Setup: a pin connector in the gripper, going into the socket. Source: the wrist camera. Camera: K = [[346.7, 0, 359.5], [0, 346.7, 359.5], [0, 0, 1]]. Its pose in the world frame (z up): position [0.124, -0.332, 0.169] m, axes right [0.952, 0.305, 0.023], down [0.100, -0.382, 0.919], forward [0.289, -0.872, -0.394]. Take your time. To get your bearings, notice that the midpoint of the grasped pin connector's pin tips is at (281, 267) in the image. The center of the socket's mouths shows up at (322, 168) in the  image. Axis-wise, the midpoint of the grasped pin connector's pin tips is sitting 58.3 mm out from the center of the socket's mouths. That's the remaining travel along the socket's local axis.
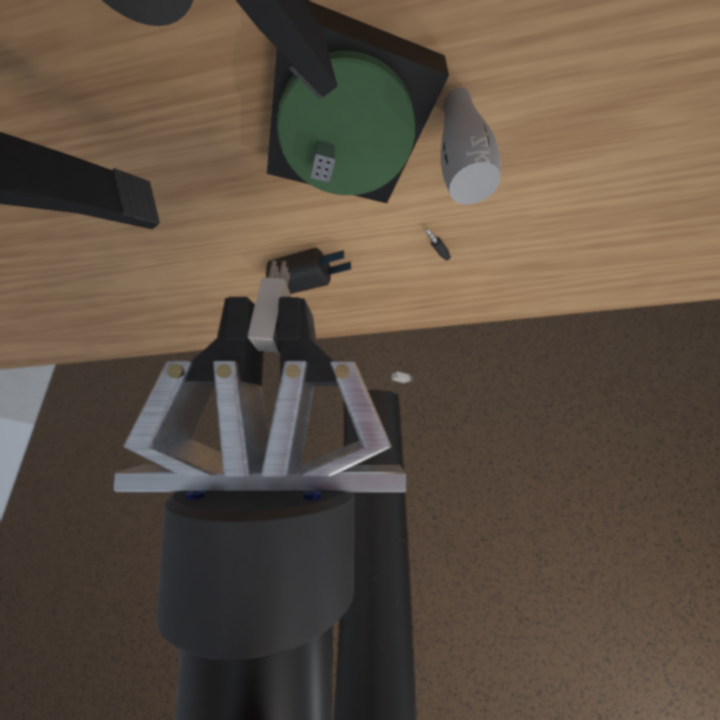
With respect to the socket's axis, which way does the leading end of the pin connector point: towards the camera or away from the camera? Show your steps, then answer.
If it were straight, the pin connector would be seen about 53° from end-on
It's seen about 58° from end-on
Its back end leans 58 - 53 = 5° away from the camera, so its leading end points towards the camera
Final answer: towards

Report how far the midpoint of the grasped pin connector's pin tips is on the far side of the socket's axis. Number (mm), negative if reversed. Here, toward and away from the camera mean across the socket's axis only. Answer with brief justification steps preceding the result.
Leading end at (281, 267), socket at (322, 168)
Gap along the axis ≈ 58.3 mm
Pushed straight in, it lands at (290, 157)
Its miss has a component of 6.8 px towards the camera
Scale that way ≈ 2.07 px/mm
Offset = 6.8 / 2.07 = 3.3 mm
Final answer: -3.3

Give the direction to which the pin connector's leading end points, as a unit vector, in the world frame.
[0.10, 0.09, -0.99]

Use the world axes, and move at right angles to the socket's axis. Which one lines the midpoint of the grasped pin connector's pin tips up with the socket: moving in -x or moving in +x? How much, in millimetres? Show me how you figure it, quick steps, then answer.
Move right ≈ 14.2 mm, along [0.99, 0.12, 0.00]
Move away from the camera ≈ 3.3 mm, along [0.12, -0.99, 0.00]
x: 14.2 × 0.99 + 3.3 × 0.12 = 14.5 mm
Final answer: 14.5 mm +x

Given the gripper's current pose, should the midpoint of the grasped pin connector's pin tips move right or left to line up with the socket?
right

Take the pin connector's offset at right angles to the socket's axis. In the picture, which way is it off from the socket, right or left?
left

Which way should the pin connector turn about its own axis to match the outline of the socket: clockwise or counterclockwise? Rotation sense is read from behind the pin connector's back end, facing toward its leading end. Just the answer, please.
clockwise

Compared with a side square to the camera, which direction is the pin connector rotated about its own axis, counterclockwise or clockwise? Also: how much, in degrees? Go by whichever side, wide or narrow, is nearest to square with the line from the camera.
19° counterclockwise

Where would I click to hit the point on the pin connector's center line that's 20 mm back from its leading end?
(270, 316)

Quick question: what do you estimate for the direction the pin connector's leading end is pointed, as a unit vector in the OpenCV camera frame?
[0.10, -0.93, 0.34]

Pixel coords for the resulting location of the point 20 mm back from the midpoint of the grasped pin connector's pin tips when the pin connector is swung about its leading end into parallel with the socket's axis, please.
(277, 315)
